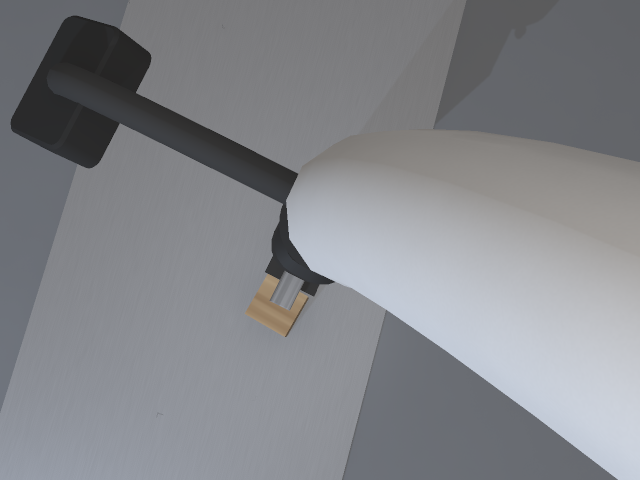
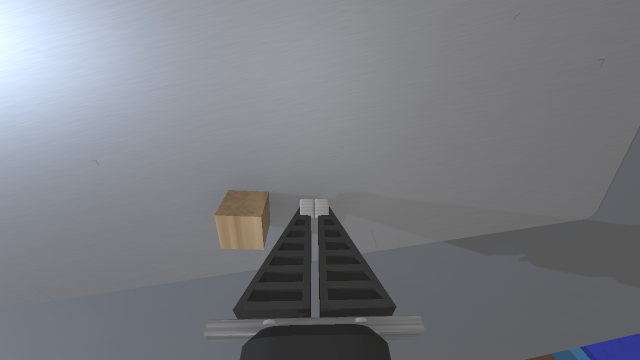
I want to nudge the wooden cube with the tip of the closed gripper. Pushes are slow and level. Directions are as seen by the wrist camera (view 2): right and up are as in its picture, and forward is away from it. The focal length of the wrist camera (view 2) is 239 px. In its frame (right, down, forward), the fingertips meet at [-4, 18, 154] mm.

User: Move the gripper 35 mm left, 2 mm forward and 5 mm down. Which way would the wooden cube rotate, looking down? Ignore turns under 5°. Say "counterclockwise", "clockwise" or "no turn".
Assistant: no turn

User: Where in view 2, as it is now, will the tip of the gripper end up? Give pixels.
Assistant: [261, 215]

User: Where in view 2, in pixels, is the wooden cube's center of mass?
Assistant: [245, 219]

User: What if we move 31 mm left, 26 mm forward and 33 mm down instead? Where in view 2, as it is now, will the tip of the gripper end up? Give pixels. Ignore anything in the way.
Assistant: [273, 247]

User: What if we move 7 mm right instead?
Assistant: [325, 207]
